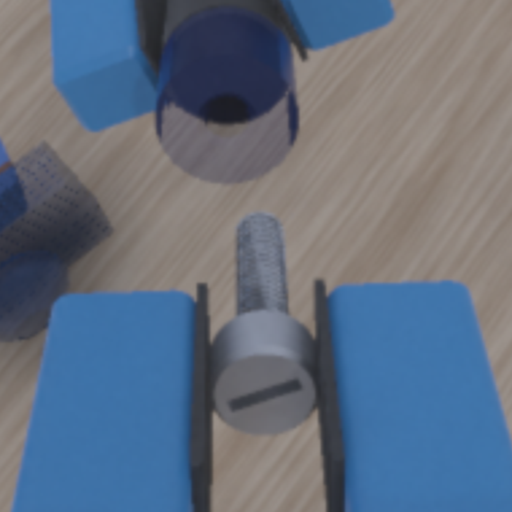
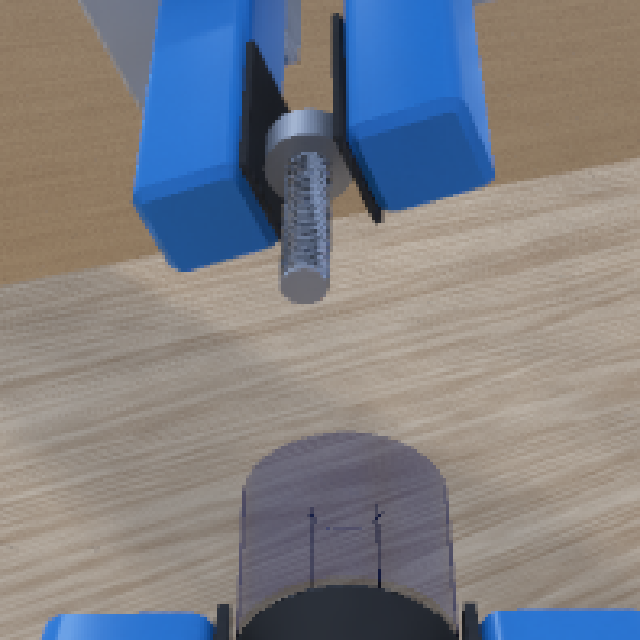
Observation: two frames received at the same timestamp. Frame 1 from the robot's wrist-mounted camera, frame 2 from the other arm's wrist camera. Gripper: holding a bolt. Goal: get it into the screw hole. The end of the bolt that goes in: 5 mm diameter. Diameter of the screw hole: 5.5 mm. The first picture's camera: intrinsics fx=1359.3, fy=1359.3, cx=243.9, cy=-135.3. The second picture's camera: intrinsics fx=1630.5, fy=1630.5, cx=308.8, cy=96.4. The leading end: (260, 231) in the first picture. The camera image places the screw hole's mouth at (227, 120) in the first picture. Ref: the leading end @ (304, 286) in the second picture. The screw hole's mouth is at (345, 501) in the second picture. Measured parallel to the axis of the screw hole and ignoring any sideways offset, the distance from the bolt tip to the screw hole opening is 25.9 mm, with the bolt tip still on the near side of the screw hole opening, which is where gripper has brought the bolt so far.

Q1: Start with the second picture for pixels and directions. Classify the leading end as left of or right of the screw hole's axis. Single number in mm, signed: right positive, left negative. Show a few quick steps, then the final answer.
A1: Leading end at (304, 286), screw hole at (345, 501)
Gap along the axis ≈ 25.9 mm
Pushed straight in, it lands at (301, 501)
Its miss has a component of 43.6 px left
Scale that way ≈ 11.98 px/mm
Offset = 43.6 / 11.98 = 3.6 mm
Answer: -3.6
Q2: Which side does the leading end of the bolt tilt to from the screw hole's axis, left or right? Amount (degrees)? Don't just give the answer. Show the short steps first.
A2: Leading end at (304, 286)
20 mm back along its center line: (309, 160)
If it were straight, that would be at (305, 155)
The difference has a component of 3.5 px right
At about 9.42 px/mm, that's 3.5 / 9.42 = 0.4 mm
Its tail end leans asin(0.4 / 20) = 1° that way, so its leading end points left
Answer: 1 degree left
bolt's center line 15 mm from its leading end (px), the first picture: (262, 329)
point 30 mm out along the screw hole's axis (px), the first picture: (226, 266)
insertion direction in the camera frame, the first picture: [-0.01, -0.30, 0.95]
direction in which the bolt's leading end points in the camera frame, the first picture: [-0.01, -0.34, 0.94]
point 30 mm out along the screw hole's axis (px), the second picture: (341, 257)
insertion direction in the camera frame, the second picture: [-0.01, 0.60, -0.80]
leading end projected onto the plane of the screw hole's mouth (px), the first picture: (255, 109)
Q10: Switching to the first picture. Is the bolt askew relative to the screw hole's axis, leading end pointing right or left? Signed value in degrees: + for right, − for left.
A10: 0
